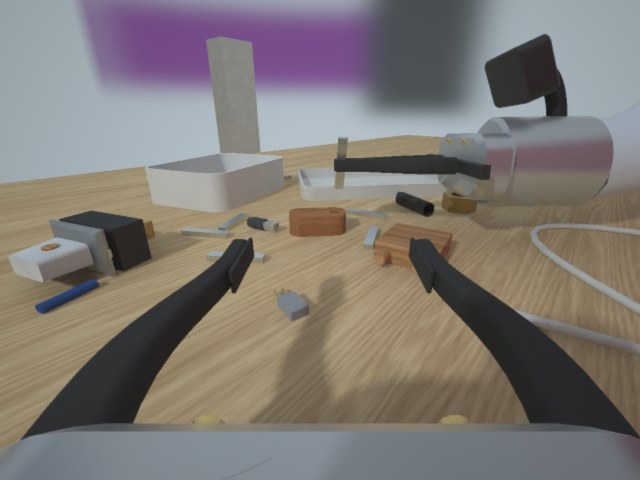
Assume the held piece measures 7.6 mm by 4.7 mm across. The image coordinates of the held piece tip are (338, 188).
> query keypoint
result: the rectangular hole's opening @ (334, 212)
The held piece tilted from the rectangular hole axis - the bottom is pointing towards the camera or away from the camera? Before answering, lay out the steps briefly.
If it were straight, the held piece would be seen about 77° from end-on
It's seen about 69° from end-on
Its back end leans 77 - 69 = 8° towards the camera, so its bottom points away from the camera
=> away
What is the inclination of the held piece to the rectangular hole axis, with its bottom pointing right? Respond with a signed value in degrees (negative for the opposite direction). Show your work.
Bottom at (338, 188)
30 mm back along its center line: (341, 153)
If it were straight, that would be at (339, 152)
The difference has a component of 2.3 px right
At about 1.21 px/mm, that's 2.3 / 1.21 = 1.9 mm
Its back end leans asin(1.9 / 30) = 4° that way, so its bottom points left
=> -4
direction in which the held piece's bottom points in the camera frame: [-0.06, 0.86, 0.50]
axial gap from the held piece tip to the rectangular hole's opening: 23.6 mm
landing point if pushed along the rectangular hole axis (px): (338, 214)
